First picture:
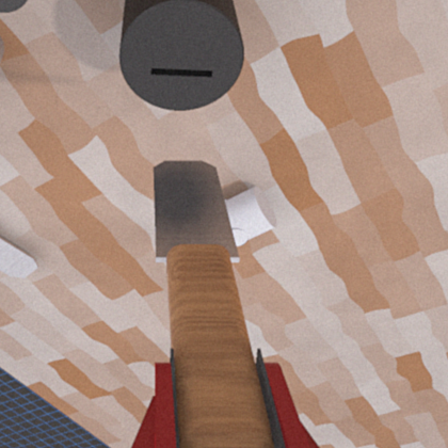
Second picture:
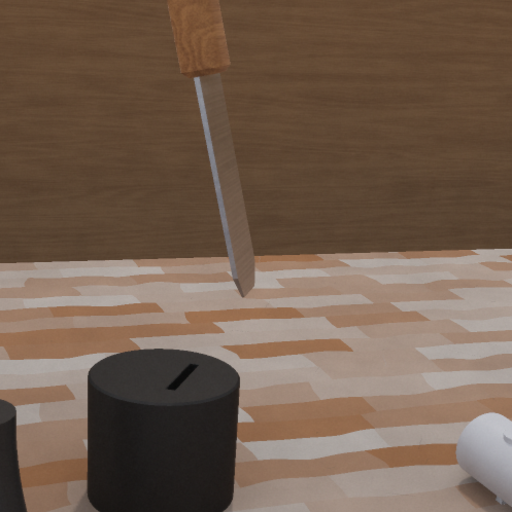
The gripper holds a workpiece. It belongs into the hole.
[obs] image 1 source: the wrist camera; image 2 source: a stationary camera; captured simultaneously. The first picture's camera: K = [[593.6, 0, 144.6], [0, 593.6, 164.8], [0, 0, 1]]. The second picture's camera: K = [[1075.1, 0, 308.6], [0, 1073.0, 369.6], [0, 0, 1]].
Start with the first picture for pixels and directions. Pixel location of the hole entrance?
(181, 73)
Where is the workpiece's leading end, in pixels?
(183, 161)
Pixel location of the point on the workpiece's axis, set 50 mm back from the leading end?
(191, 220)
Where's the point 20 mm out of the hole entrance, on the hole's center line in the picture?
(183, 97)
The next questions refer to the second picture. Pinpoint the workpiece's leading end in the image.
(248, 291)
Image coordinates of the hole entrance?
(182, 376)
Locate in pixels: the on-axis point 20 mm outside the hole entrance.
(184, 324)
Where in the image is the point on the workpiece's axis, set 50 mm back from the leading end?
(221, 149)
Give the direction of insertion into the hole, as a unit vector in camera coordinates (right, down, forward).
[-0.08, 0.93, 0.36]
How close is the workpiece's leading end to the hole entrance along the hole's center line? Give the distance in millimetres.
35.3 mm
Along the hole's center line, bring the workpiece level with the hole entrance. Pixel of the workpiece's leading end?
(242, 384)
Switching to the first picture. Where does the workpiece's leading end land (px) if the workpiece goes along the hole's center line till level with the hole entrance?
(180, 114)
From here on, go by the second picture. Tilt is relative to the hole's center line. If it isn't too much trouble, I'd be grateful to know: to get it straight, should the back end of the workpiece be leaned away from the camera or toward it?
Toward
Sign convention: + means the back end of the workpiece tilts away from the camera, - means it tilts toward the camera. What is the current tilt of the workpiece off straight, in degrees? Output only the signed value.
+4
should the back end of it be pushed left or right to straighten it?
right
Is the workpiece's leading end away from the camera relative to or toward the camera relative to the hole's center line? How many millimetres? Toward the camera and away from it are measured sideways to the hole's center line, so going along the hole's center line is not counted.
Toward, 5.0 mm
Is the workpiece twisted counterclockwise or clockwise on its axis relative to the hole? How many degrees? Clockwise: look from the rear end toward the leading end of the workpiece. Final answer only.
Counterclockwise, 2°
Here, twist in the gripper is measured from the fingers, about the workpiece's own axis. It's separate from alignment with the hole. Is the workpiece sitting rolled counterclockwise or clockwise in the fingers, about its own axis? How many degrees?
0°
